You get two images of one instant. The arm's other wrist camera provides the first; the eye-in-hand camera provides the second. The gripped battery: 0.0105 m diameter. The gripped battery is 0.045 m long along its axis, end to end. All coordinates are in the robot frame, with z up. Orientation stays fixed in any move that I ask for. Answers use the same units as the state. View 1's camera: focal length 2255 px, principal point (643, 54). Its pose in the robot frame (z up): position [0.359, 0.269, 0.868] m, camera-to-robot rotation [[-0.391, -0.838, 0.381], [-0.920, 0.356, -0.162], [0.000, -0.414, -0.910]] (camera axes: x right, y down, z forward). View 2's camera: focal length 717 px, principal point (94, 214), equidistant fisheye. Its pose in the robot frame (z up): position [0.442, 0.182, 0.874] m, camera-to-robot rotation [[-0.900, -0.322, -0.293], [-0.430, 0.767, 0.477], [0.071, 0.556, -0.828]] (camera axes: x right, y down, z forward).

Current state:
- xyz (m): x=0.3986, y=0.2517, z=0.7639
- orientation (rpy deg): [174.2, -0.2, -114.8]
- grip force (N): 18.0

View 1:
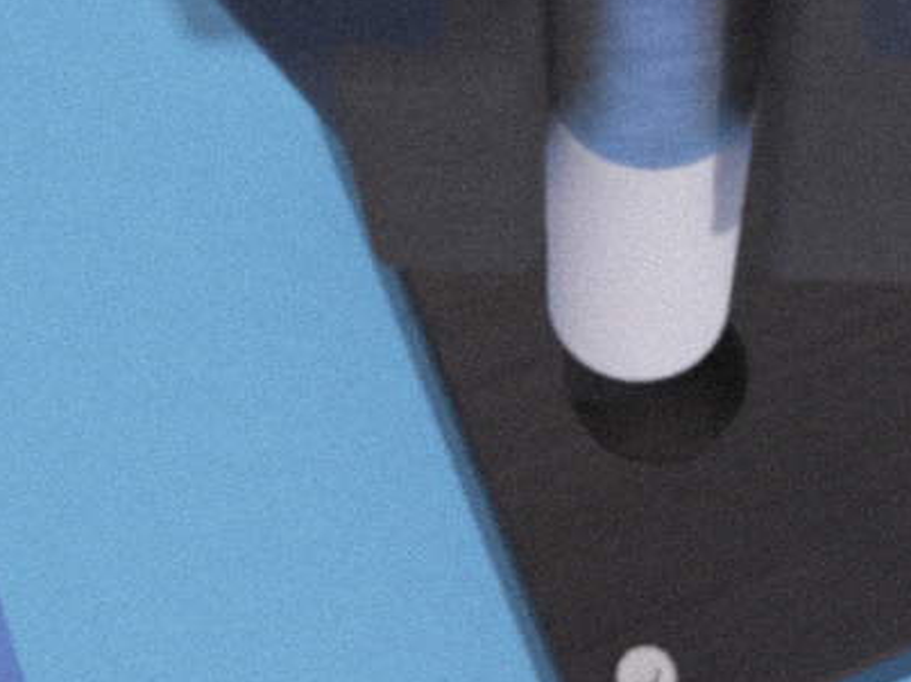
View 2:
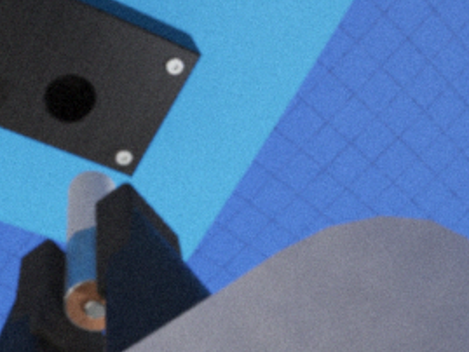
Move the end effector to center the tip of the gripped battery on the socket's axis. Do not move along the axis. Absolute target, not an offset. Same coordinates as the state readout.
x=0.4039, y=0.2479, z=0.7639
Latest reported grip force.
18.0 N
